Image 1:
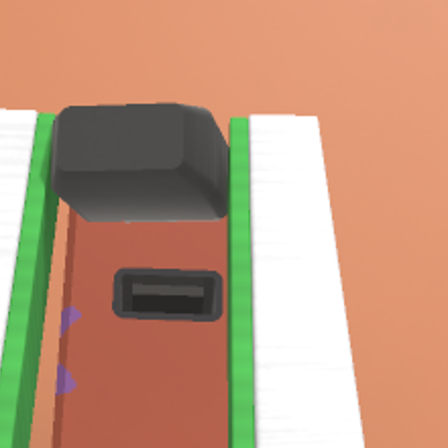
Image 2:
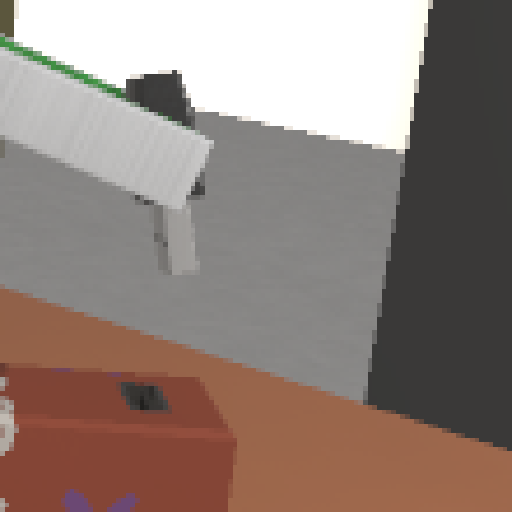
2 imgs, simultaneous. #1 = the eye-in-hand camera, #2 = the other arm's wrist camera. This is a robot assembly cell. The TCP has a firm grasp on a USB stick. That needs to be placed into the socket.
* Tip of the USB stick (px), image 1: (172, 203)
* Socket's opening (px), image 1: (168, 294)
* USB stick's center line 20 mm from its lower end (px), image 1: (142, 165)
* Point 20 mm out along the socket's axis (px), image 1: (171, 233)
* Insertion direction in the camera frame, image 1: [-0.02, 0.54, 0.84]
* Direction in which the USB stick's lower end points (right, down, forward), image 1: [0.17, 0.33, 0.93]
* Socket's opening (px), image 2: (143, 397)
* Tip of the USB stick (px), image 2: (178, 271)
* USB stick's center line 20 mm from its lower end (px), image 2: (162, 150)
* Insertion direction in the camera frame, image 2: [-0.08, 0.96, 0.28]
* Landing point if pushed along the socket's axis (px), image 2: (161, 398)
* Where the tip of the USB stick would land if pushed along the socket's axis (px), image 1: (169, 273)
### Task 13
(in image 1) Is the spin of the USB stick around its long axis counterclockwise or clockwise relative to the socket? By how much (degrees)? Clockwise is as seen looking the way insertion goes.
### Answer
0°
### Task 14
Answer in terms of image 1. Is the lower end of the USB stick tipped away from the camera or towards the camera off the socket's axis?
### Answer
Away
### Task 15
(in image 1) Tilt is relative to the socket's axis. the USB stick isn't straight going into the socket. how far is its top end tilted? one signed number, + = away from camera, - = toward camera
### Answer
-13°
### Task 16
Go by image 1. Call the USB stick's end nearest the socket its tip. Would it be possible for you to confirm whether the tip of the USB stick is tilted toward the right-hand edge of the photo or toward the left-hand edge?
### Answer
It is tilted toward the right-hand edge.
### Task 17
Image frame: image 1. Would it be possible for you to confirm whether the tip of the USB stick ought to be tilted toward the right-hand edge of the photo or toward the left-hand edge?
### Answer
It ought to be tilted toward the left-hand edge.
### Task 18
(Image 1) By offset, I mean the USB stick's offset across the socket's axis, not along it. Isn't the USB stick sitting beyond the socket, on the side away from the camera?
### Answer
Yes
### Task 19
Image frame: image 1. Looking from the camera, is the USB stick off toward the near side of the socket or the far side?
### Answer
Far side
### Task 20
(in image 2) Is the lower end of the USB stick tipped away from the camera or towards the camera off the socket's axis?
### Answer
Towards
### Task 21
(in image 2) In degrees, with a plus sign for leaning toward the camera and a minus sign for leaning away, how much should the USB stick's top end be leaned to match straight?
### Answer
+8°
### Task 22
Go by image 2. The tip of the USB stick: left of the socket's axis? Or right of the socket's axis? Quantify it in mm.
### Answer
3.0 mm right
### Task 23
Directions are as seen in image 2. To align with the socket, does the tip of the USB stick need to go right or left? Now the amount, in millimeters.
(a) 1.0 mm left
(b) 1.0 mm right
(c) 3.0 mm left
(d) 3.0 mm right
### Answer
c
